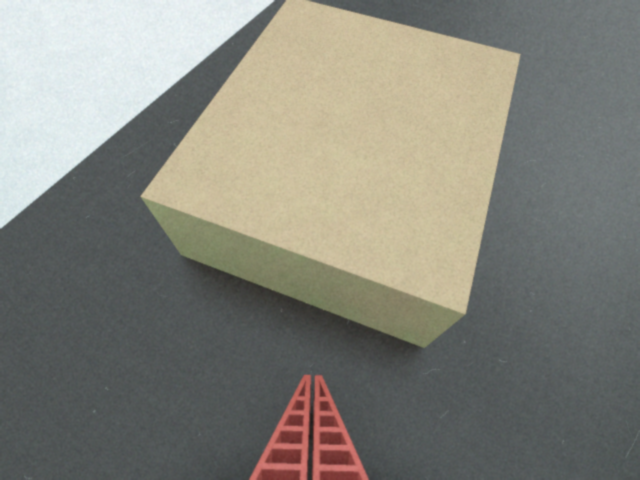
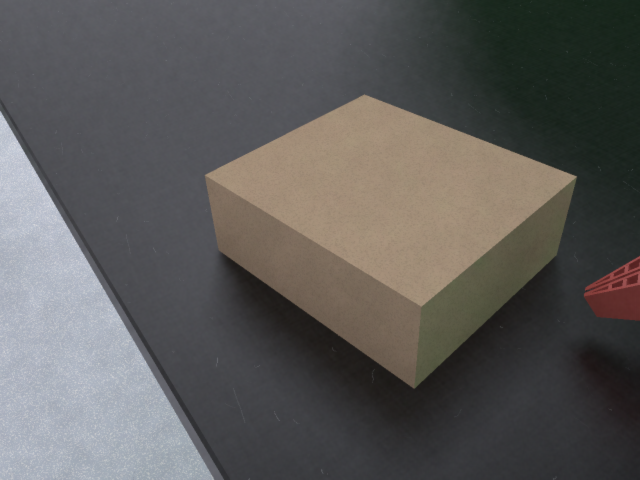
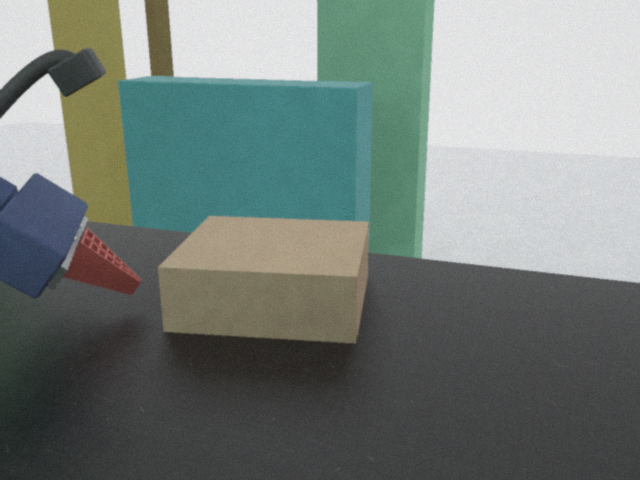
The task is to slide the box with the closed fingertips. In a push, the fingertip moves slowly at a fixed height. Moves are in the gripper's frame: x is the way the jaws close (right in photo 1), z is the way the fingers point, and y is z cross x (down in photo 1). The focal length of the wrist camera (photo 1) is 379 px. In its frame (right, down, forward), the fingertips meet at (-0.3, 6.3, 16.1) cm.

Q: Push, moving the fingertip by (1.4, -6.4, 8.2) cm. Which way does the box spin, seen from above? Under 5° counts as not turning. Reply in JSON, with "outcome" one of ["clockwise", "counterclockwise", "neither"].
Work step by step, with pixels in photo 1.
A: The push goes from (312, 388) to (344, 189).
In photo 1, it goes mostly up.
The center of mass is at (350, 154). Projected to the push's height, it's at (348, 166).
The push's line passes through the center of mass.
Pushing up, through the center of mass, slides it with almost no turn.
Answer: {"outcome": "neither"}

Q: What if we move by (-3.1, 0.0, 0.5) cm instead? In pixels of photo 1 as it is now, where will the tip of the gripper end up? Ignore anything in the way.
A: (240, 377)

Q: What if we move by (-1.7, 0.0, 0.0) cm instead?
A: (272, 387)
